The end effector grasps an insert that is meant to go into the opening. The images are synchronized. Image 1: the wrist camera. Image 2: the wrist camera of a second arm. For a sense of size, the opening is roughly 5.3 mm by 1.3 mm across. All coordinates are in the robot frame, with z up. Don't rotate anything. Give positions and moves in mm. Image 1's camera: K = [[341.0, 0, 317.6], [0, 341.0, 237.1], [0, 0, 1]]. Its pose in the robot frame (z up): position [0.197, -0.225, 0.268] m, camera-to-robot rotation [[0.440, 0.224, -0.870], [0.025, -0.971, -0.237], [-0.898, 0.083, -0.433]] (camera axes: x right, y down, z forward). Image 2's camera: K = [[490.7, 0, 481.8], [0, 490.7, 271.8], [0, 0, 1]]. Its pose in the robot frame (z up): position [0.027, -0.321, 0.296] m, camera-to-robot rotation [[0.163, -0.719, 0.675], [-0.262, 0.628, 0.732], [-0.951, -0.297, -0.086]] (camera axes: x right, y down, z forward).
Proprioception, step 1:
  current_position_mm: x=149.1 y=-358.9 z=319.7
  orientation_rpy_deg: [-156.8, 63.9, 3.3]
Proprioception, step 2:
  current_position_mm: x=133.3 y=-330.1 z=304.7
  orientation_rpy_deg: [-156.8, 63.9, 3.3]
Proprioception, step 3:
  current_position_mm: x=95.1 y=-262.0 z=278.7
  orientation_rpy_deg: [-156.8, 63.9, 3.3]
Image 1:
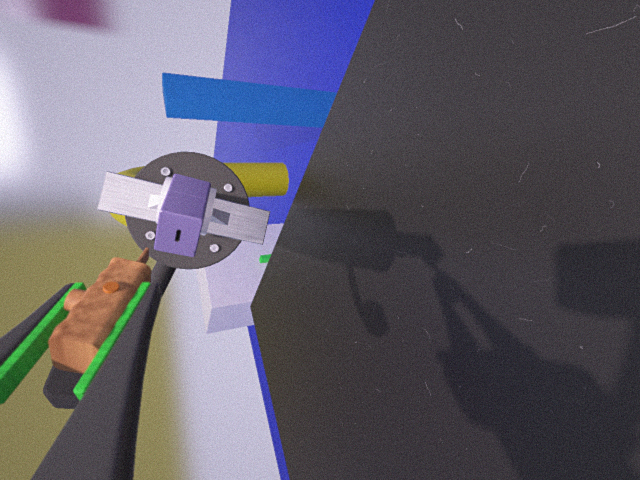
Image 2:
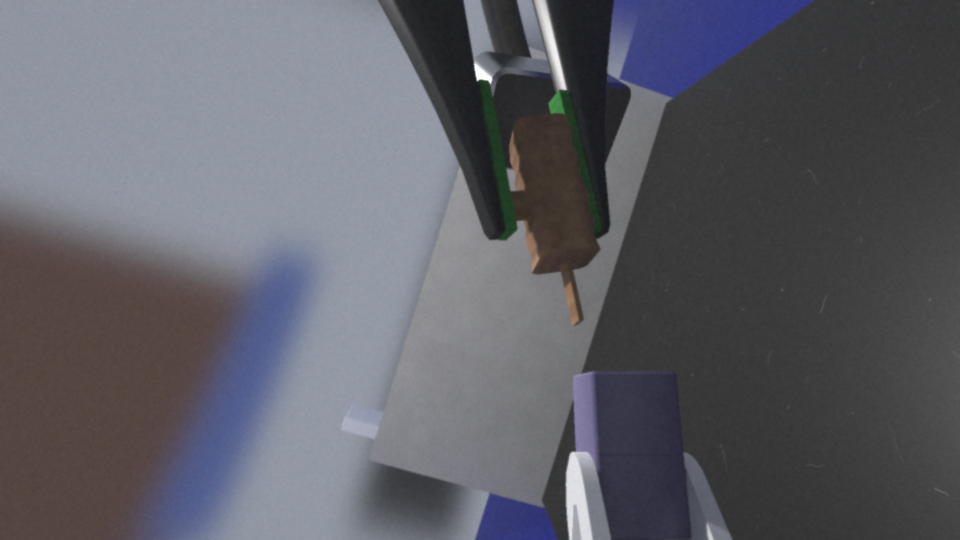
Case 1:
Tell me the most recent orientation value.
[-156.8, 63.9, 3.3]

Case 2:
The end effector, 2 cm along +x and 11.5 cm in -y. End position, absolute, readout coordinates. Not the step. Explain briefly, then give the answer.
Now at x=95.1 y=-262.0 z=278.7
Move by x=20.0 y=-115.0 z=0.0
x: 95.1 + 20.0 = 115.1
y: -262.0 - 115.0 = -377.0
z: 278.7 + 0.0 = 278.7
Answer: x=115.1 y=-377.0 z=278.7
